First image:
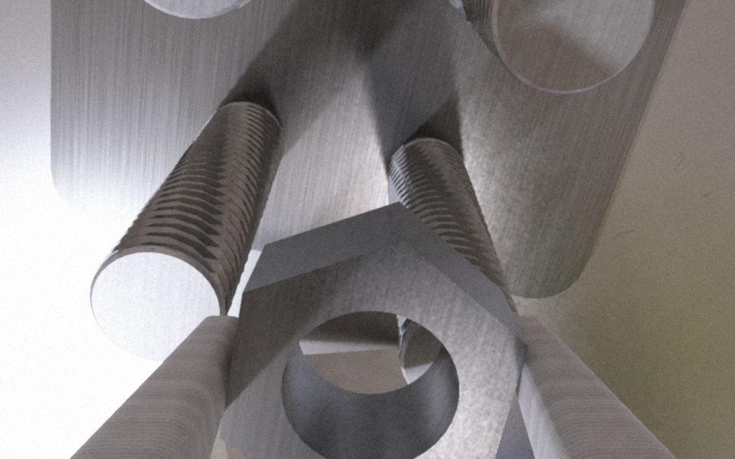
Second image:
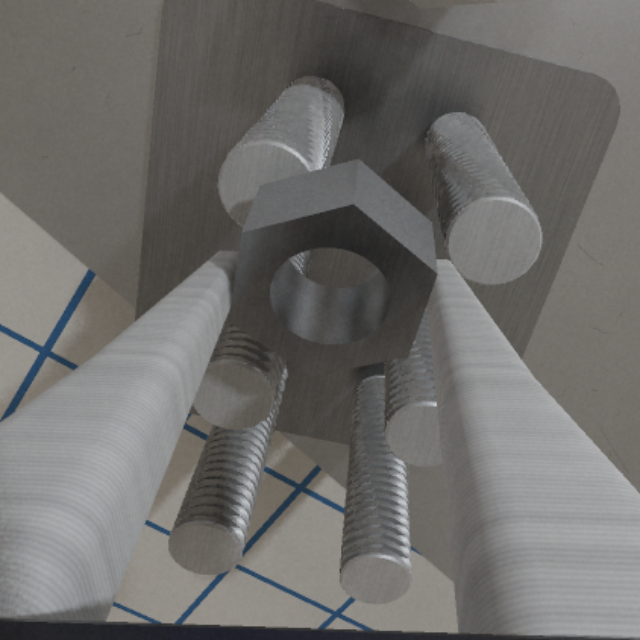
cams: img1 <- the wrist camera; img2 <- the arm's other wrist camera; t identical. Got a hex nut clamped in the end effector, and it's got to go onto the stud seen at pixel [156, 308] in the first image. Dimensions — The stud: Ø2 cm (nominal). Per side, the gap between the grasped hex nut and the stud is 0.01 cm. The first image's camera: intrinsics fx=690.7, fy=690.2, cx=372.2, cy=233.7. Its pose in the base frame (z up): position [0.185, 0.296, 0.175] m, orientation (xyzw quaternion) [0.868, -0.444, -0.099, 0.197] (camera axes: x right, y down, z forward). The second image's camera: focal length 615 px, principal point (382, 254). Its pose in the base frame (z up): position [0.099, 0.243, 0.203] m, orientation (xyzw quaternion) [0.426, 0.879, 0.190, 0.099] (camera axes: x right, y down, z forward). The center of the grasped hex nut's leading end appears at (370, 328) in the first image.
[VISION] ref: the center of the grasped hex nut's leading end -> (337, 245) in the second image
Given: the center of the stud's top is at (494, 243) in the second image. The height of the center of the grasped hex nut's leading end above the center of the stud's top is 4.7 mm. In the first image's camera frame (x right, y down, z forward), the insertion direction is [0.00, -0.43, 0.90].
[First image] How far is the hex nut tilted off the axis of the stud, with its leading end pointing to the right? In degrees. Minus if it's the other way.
2
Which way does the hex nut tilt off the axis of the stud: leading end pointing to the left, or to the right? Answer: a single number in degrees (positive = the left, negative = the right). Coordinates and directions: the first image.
-2
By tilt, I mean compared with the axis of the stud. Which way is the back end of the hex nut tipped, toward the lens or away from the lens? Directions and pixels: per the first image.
Toward the lens
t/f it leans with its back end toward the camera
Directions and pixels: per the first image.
true
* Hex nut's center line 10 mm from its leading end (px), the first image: (370, 363)
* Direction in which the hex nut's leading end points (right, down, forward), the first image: [0.00, -0.30, 0.95]
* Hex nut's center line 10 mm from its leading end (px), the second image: (333, 274)
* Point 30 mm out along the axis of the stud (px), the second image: (524, 321)
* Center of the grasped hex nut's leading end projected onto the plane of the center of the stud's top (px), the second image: (339, 235)
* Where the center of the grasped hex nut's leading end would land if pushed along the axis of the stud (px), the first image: (370, 310)
